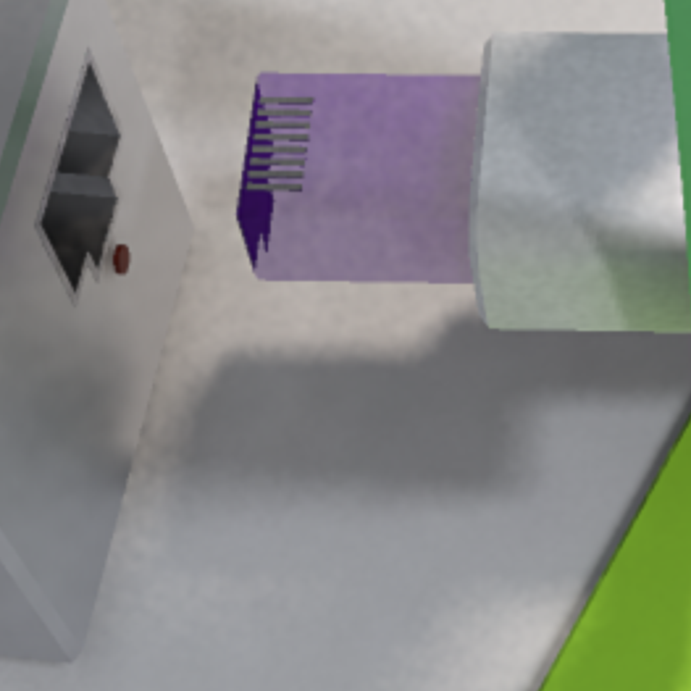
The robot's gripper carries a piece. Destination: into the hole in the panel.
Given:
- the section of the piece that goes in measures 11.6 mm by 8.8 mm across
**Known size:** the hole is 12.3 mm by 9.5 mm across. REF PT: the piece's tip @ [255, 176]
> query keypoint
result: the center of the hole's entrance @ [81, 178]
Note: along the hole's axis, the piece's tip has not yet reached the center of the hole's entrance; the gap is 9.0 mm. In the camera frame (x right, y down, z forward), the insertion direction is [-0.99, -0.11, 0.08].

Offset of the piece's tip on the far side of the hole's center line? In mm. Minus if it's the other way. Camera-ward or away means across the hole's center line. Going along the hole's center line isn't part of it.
7.1

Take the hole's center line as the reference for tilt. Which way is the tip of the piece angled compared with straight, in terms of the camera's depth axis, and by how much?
Toward the camera, 3.7°

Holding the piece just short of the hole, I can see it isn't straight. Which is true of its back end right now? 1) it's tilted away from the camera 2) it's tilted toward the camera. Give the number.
1

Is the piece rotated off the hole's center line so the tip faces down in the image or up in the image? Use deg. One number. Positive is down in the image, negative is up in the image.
4.3
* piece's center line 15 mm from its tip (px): [484, 180]
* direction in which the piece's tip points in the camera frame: [-1.00, -0.02, 0.04]
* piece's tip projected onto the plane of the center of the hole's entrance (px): [122, 164]
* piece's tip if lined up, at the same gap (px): [221, 190]
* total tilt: 5.7 deg
